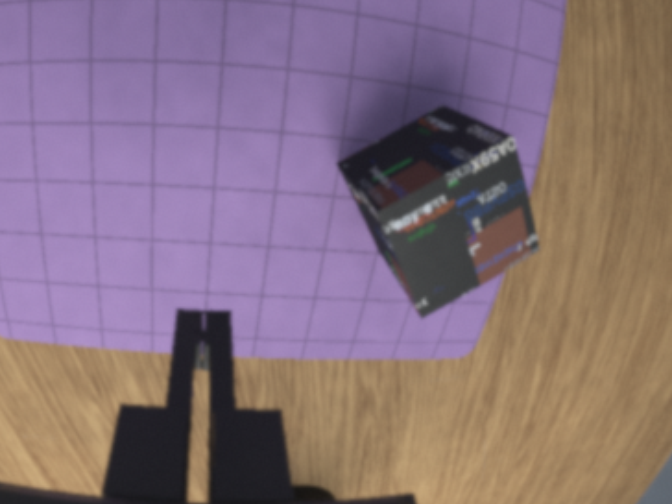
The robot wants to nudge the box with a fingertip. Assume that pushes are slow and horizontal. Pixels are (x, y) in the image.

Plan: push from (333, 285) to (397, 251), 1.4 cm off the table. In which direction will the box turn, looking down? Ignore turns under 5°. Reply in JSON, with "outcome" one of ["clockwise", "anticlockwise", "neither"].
{"outcome": "anticlockwise"}
